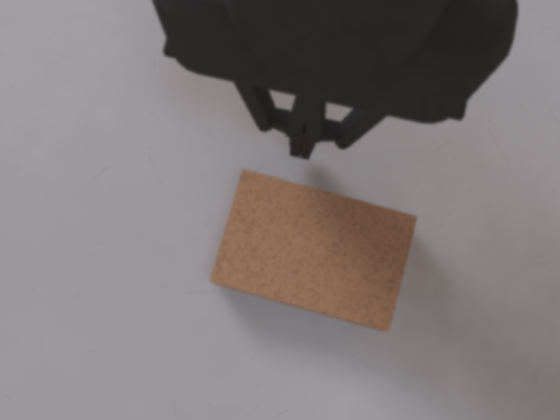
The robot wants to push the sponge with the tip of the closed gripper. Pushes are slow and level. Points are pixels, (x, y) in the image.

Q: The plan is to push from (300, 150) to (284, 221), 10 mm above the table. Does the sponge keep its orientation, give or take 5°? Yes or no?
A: No

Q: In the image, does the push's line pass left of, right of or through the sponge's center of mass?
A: Left of it

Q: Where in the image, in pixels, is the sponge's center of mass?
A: (312, 251)

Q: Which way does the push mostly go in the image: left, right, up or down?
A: down
